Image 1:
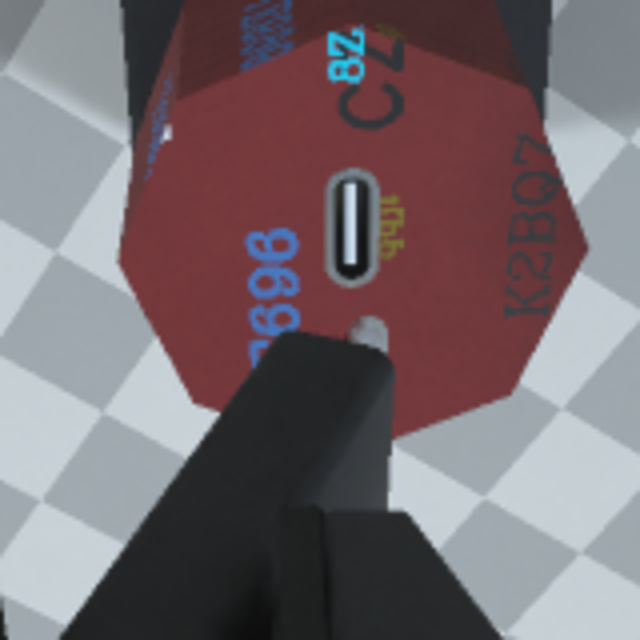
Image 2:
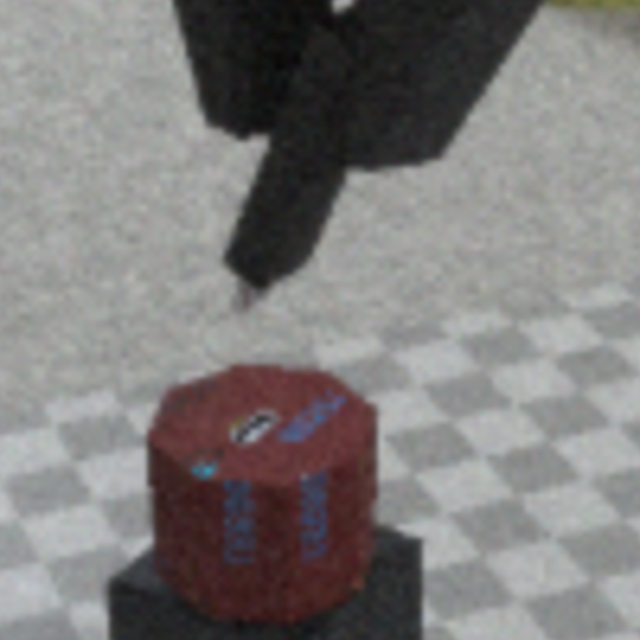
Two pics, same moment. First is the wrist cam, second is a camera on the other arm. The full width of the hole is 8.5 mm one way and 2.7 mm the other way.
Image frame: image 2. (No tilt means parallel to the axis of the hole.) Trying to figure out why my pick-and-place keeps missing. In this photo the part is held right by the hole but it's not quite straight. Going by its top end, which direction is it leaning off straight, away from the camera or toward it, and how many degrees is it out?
Toward the camera, 10°
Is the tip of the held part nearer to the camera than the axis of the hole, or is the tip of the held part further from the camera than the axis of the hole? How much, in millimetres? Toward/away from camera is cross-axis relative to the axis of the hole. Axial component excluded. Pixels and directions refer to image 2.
0 mm
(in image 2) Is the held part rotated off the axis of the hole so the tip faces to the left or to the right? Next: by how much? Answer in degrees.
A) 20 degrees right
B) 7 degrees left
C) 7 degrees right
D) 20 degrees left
D
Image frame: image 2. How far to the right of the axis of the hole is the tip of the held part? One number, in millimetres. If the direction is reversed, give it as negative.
0
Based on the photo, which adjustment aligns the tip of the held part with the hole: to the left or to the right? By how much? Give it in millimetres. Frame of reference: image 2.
0 mm
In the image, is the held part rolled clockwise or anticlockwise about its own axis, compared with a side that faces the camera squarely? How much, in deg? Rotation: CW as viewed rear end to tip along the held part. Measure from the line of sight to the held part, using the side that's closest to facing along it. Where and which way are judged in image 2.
Can't tell exactly from this view: somewhere between 49 degrees clockwise and 3 degrees anticlockwise. A closer look or another angle would help.
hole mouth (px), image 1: (352, 228)
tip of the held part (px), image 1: (369, 368)
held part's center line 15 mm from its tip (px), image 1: (288, 498)
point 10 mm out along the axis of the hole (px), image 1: (359, 287)
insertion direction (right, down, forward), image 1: [0.01, -0.53, 0.85]
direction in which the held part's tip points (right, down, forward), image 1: [0.38, -0.56, 0.74]
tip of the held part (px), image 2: (249, 300)
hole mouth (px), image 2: (253, 427)
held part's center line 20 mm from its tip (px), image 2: (295, 191)
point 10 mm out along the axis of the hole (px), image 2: (252, 370)
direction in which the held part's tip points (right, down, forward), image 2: [-0.34, 0.64, 0.69]
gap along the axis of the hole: 22 mm
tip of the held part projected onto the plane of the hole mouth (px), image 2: (254, 427)
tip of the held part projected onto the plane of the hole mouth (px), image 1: (352, 229)
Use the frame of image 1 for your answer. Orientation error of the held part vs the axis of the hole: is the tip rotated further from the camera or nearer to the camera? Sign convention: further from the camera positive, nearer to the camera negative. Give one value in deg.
-1
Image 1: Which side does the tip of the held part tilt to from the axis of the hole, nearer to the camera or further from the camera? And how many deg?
1 degree nearer
